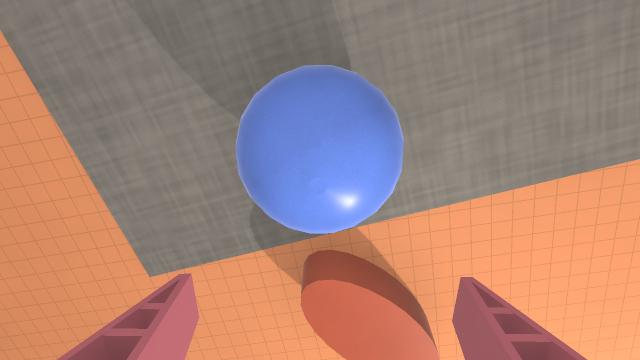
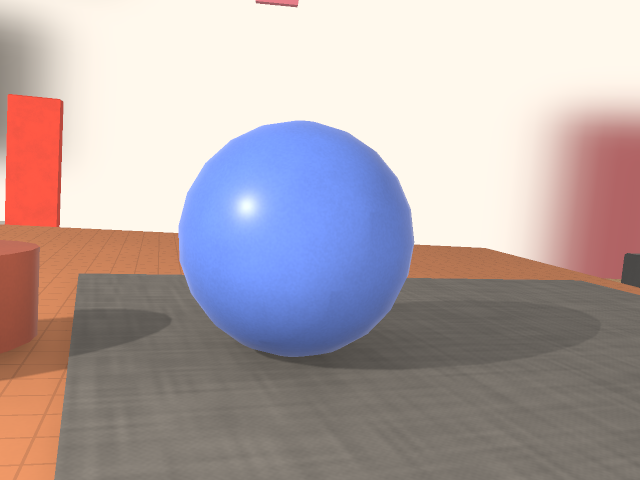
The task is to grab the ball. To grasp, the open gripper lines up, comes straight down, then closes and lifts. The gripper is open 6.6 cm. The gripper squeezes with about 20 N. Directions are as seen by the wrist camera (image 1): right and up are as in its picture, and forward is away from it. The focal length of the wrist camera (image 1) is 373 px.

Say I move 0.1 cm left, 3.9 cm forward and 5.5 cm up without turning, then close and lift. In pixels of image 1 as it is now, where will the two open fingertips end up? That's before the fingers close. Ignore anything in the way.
[228, 108] and [412, 109]

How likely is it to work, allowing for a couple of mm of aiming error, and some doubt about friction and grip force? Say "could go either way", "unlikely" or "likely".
unlikely
